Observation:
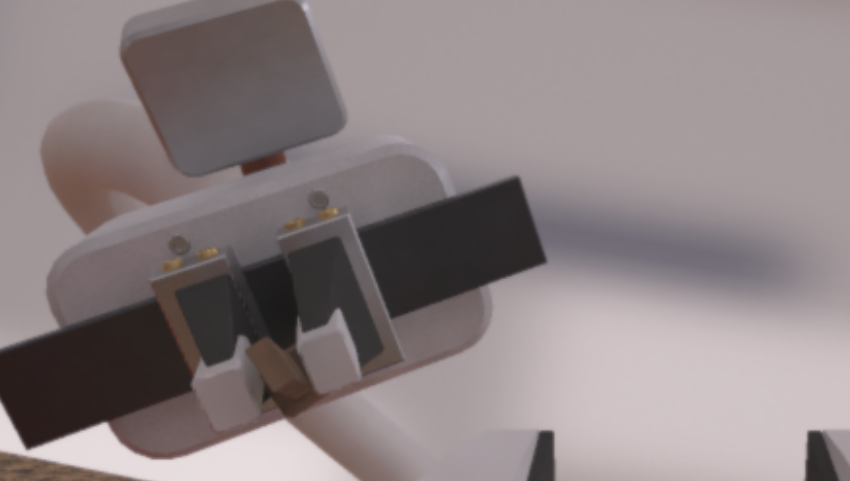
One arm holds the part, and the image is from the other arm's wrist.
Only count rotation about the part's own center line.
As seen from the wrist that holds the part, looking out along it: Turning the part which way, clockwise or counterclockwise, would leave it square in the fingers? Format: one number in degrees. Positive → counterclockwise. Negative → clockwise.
+14
